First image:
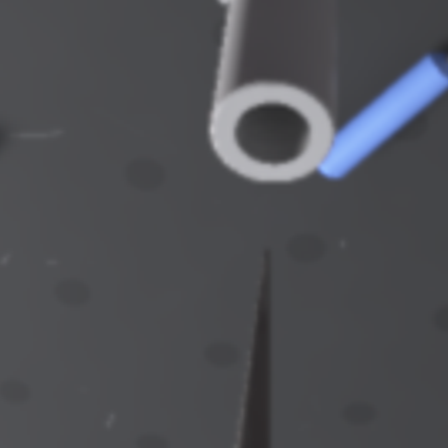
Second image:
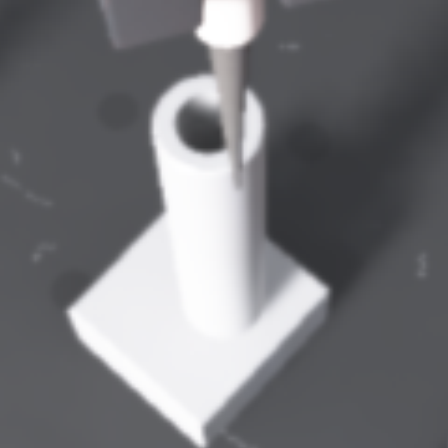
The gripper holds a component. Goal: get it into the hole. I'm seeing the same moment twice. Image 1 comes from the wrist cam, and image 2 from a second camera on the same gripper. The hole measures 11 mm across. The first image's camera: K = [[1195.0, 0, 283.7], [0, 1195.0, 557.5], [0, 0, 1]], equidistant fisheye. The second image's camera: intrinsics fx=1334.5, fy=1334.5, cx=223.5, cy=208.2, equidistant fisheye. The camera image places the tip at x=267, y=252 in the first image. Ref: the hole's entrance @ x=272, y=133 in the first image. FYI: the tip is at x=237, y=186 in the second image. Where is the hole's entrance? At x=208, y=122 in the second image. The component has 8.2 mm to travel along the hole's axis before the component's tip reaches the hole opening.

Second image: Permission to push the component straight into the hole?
No. Shift the component 4 mm to the left and 15 mm away from the viewer. Then guide it straight in.
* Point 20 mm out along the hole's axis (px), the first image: x=266, y=220
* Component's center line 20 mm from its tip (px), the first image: x=260, y=348
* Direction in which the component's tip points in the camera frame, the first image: [0.04, -0.82, 0.58]
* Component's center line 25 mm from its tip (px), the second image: x=233, y=109
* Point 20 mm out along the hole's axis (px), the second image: x=203, y=61
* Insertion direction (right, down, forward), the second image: [0.03, 0.39, 0.92]
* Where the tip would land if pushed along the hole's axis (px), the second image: x=238, y=208
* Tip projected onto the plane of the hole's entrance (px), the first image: x=270, y=216
